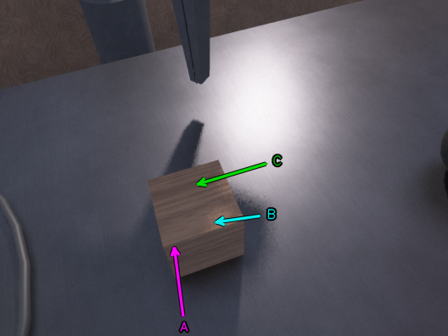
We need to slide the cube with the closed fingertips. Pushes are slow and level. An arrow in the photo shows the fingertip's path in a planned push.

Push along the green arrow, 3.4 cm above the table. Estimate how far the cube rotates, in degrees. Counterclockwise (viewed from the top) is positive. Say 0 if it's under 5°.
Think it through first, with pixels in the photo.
The push goes from (265, 163) to (198, 184).
In the photo, it goes mostly left.
The center of mass is at (197, 218). Projected to the push's height, it's at (195, 211).
The push's line passes above the center of mass.
Pushing left, above the center of mass, turns it counterclockwise.
Answer: 32
